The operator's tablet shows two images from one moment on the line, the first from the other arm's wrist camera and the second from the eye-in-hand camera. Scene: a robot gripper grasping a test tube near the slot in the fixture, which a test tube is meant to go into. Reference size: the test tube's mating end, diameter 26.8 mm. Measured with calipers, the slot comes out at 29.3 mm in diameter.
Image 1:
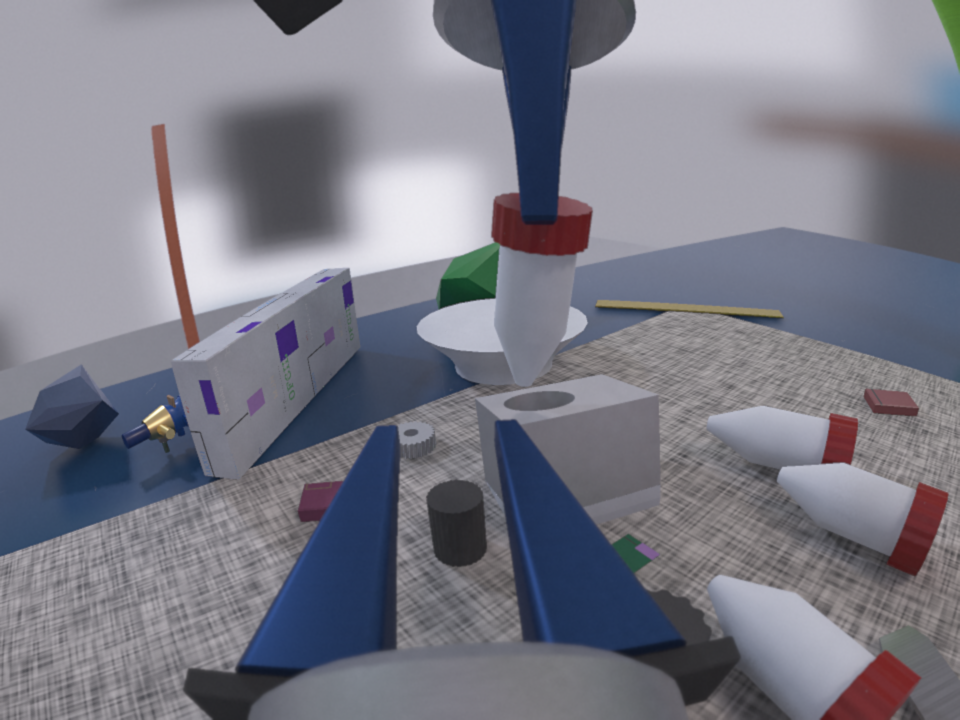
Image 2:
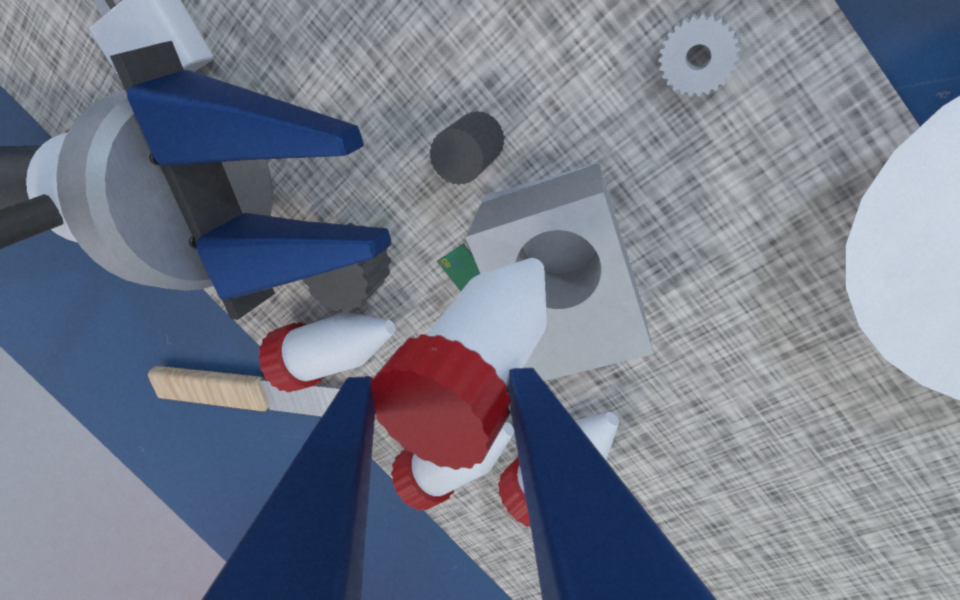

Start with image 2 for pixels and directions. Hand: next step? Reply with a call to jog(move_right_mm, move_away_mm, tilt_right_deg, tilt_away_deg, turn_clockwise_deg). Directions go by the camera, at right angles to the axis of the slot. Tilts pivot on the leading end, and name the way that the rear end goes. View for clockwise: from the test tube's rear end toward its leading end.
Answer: jog(7.7, 4.8, 17, -13, 0)
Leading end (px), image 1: [523, 382]
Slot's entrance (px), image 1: [539, 400]
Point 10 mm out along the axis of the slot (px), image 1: [536, 376]
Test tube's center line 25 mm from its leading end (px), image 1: [530, 324]
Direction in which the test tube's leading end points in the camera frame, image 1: [-0.06, 0.87, 0.49]
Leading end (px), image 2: [534, 267]
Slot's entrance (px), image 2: [557, 270]
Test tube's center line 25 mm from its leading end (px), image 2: [502, 312]
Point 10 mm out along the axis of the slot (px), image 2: [556, 283]
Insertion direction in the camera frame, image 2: [0.14, -0.44, 0.89]
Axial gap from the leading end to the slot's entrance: 10.0 mm
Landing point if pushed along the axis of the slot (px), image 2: [536, 255]
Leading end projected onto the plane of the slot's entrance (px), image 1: [526, 406]
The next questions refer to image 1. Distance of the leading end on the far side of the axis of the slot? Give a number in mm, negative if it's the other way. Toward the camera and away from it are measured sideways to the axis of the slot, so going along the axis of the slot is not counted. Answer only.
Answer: -7.3
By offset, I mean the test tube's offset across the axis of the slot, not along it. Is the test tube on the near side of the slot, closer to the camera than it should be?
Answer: Yes
